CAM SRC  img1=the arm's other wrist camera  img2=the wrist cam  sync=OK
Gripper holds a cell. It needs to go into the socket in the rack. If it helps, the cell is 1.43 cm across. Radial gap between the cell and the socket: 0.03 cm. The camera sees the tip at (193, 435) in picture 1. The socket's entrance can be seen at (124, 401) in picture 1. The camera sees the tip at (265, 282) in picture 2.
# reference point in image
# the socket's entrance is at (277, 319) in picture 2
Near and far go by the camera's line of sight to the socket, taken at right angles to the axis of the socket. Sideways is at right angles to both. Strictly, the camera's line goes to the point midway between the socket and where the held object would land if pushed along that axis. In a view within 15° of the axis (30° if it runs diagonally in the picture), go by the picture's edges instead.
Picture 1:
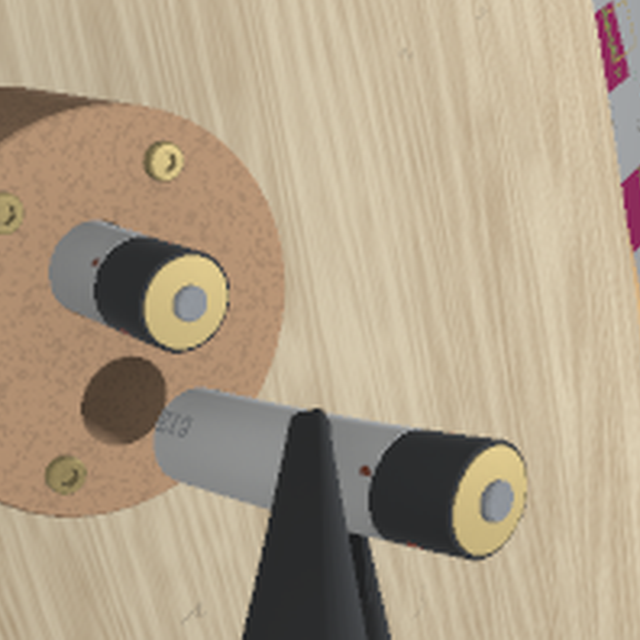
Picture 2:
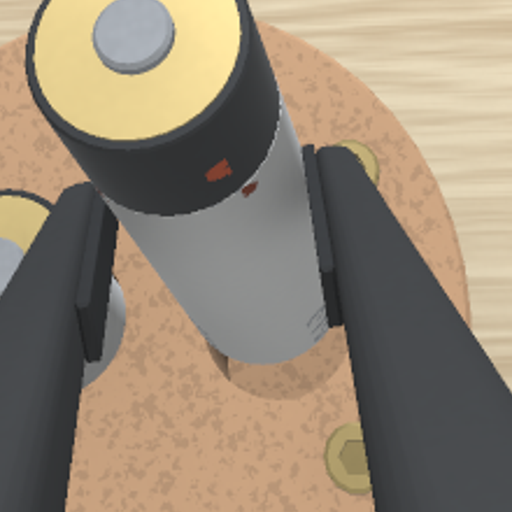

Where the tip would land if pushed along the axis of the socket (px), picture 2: (277, 318)
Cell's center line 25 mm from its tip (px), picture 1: (324, 468)
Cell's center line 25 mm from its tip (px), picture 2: (212, 183)
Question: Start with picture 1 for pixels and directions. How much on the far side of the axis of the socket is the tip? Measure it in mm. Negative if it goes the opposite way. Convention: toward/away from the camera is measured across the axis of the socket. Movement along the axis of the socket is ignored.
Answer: 0.1
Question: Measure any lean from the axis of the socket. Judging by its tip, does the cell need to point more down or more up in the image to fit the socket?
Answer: up
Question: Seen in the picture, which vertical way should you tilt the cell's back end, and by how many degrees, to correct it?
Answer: Down, 7°
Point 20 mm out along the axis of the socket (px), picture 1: (204, 441)
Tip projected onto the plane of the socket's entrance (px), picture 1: (125, 401)
